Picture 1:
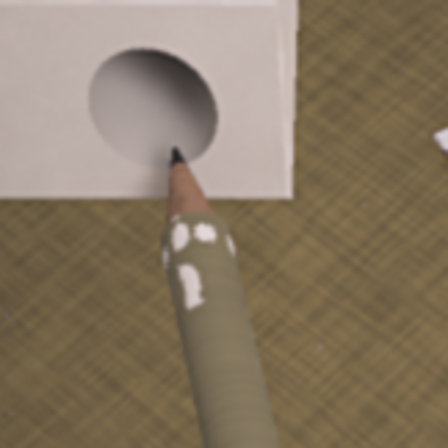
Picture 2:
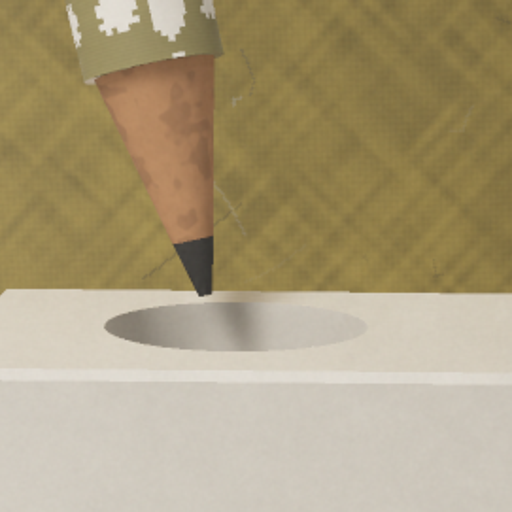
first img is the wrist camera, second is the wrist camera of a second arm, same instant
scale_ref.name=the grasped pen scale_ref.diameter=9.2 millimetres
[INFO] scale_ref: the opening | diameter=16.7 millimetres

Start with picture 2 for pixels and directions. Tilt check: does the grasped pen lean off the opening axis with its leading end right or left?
Right
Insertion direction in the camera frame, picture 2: [-0.02, 0.96, 0.29]
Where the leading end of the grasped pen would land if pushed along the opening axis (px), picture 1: [175, 144]

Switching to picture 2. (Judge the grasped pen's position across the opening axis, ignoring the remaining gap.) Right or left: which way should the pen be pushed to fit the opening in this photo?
It should be pushed to the right.

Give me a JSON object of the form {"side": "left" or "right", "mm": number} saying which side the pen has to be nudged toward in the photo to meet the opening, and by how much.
{"side": "right", "mm": 2.0}
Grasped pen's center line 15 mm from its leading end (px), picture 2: [153, 65]
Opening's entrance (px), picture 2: [236, 324]
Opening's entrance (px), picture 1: [153, 111]
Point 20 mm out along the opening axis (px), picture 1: [142, 224]

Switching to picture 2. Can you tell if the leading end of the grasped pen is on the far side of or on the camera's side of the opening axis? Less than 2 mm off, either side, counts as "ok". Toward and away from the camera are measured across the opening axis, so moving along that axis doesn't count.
Far side

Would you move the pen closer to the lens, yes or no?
Yes
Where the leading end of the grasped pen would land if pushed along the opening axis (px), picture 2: [205, 311]
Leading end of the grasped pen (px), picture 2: [205, 295]
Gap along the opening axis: 1.1 mm
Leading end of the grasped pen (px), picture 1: [175, 149]

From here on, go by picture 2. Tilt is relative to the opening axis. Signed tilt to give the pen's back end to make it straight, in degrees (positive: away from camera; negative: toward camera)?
-6.7°

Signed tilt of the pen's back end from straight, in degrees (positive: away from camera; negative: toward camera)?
+6.7°
